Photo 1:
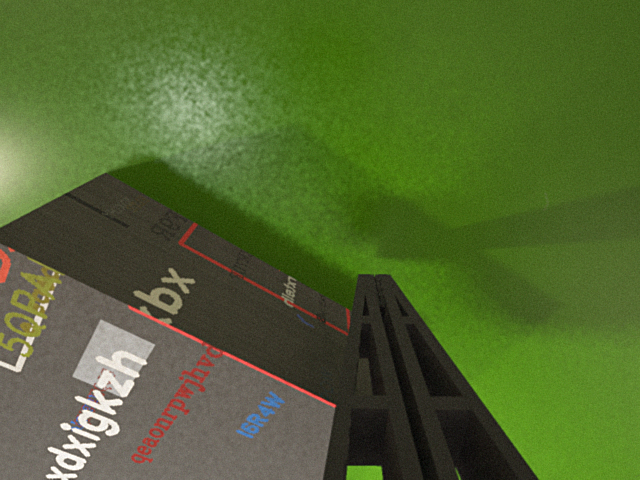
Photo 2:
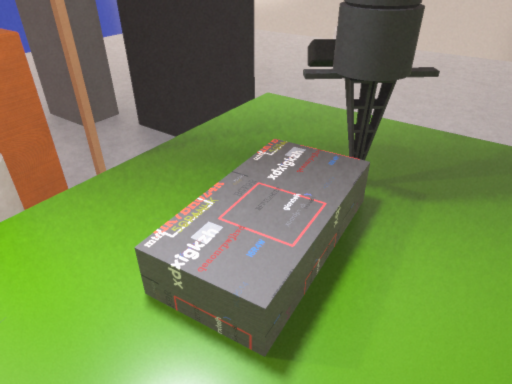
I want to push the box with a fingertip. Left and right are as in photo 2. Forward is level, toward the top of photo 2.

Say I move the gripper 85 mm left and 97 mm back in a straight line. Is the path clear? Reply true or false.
false
